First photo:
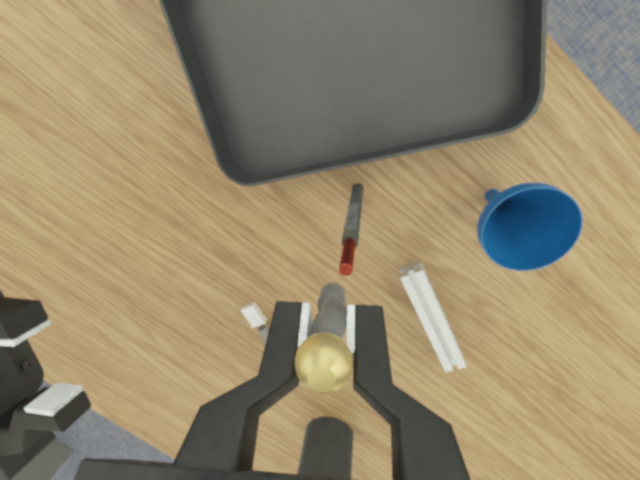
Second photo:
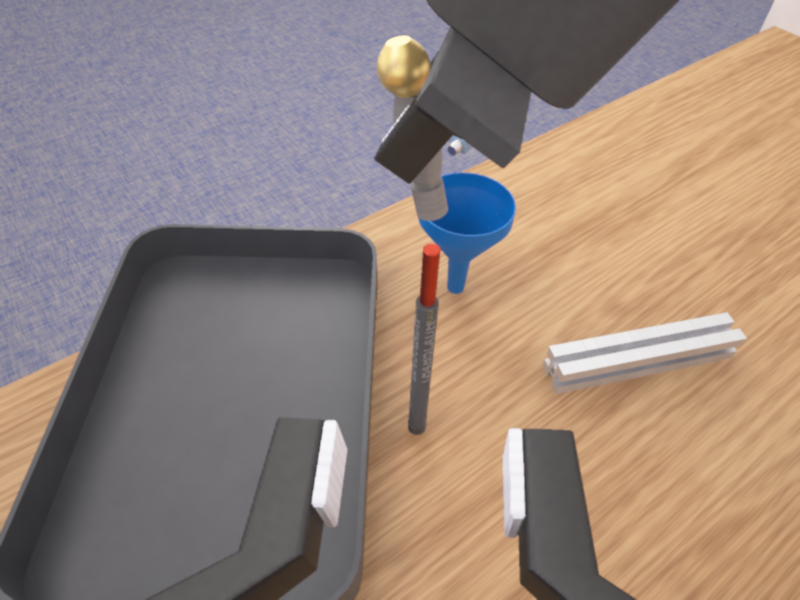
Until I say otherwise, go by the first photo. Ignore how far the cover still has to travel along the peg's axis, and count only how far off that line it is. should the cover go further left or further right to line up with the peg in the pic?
further right
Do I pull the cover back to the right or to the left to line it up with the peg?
right
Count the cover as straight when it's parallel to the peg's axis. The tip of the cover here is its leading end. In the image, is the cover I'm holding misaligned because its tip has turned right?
No
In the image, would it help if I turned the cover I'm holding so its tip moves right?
Yes
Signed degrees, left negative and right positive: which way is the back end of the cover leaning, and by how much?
+1.5°
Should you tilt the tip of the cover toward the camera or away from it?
toward
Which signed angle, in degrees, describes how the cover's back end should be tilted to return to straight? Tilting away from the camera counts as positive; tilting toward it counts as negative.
+14.2°
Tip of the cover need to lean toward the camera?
Yes
